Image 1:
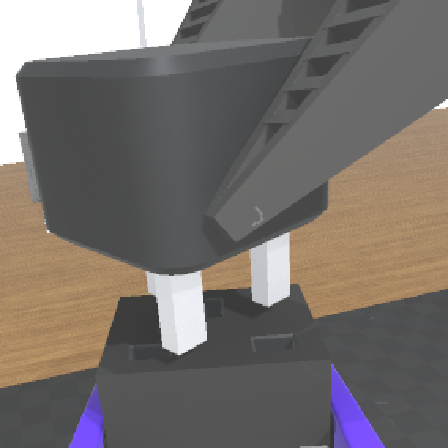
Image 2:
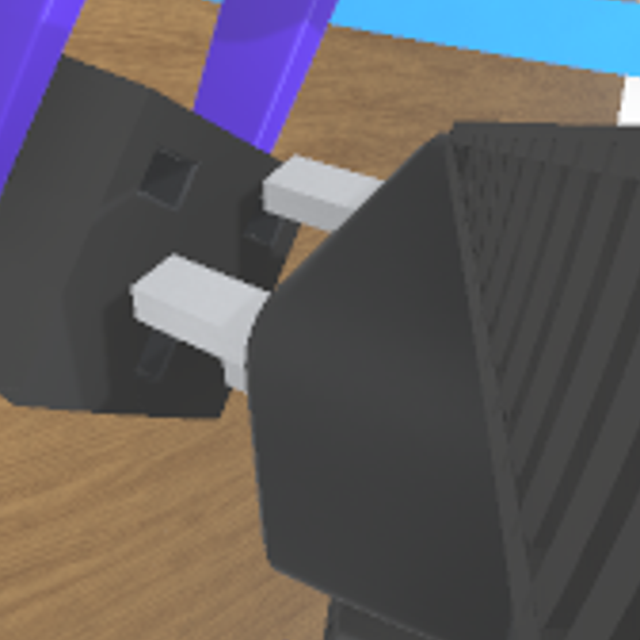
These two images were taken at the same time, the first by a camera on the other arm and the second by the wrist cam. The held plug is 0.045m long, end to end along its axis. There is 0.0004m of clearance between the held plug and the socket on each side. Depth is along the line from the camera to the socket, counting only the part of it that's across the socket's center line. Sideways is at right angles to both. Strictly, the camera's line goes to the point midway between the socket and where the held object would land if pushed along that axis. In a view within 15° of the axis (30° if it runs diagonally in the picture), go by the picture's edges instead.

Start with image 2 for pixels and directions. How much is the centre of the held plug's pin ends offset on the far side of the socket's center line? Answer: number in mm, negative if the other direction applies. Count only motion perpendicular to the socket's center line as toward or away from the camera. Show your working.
Image 2: tip at (225, 298), socket at (188, 280)
Image 1: tip at (195, 307), socket at (210, 323)
Let g be the gap along the axis, d the offset away from image 2's camera, and s the offset downward in image 2
s ≈ 0.1 mm
In image 2 it looks 4.4 mm out along the axis: 0.85 g + 0.53 d = 4.4
In image 1 it looks -2.7 mm across the axis (right is positive): -0.99 d + 0.11 s = -2.7
Solving: g = 3.5 mm, d = 2.7 mm
So: 2.7
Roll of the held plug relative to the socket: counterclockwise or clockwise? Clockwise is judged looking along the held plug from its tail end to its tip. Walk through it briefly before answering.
Across its tip, its midline runs from (142, 371) to (295, 234)
Matched to the socket, that would run from (154, 280) to (281, 312)
So it's rolled about 43° counterclockwise
So: Counterclockwise
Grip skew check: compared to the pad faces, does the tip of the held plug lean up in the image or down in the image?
Down
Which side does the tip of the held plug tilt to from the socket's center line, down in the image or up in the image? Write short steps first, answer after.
Tip at (225, 298)
20 mm back along its center line: (386, 360)
If it were straight, that would be at (382, 368)
The difference has a component of 8.2 px up in the image
At about 9.77 px/mm, that's 8.2 / 9.77 = 0.8 mm
Its tail end leans asin(0.8 / 20) = 2° that way, so its tip points down in the image
So: Down
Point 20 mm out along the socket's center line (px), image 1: (202, 221)
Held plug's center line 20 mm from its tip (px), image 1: (185, 204)
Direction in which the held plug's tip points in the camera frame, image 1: [0.08, 0.90, 0.44]
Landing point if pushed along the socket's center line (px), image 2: (200, 287)
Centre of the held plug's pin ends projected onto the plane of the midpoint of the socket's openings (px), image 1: (196, 323)
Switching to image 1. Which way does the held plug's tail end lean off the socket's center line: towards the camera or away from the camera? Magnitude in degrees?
2° towards
